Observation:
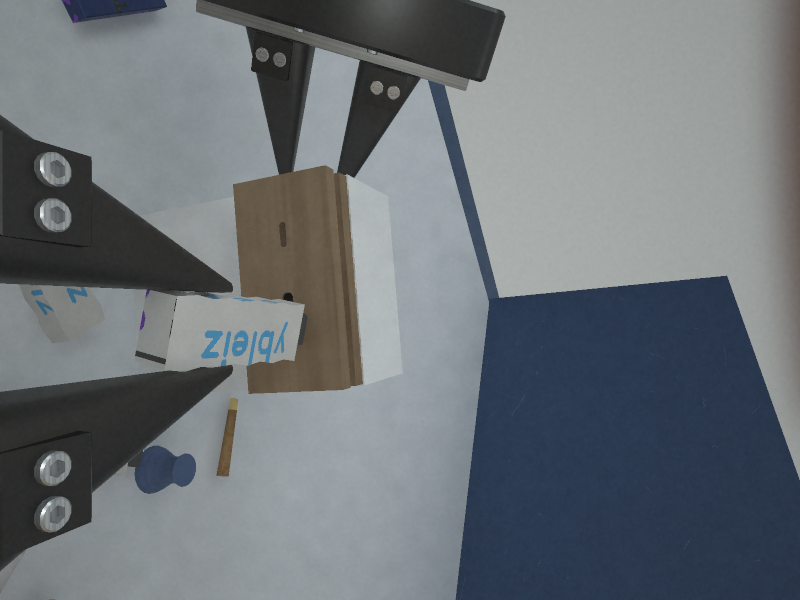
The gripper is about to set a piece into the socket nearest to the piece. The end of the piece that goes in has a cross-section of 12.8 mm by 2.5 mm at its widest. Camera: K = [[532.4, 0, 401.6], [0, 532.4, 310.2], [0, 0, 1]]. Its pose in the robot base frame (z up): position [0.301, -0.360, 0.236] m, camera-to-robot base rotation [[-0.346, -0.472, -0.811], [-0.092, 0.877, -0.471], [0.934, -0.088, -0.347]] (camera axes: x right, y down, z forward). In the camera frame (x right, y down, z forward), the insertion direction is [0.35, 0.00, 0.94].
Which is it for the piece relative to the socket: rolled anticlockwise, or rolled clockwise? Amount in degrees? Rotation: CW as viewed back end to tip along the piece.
16.0° clockwise
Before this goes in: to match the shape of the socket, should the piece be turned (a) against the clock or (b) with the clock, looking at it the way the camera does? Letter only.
a
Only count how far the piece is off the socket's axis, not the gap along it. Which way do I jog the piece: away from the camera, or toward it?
away
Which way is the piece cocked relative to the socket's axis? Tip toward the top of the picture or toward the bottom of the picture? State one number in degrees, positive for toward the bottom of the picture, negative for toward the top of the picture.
2.0
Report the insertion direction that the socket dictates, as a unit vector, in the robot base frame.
[-0.88, -0.47, 0.00]
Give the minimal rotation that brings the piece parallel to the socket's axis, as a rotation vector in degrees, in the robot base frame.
[0, 0, 2]
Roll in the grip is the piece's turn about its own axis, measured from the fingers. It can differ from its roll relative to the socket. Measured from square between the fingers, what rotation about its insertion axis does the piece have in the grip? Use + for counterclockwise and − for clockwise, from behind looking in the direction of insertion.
-10.9°
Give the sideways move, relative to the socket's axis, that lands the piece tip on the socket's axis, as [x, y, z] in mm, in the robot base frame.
[3.7, -6.9, -6.7]
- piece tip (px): x=302, y=329
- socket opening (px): x=288, y=311
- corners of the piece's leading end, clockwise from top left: x=302, y=314, x=308, y=315, x=302, y=345, x=297, y=344
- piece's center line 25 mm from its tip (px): x=264, y=329
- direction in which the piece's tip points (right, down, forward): [0.35, 0.04, 0.94]
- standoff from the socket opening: 1.8 mm
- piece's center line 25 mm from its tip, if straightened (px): x=264, y=332
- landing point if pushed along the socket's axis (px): x=305, y=329
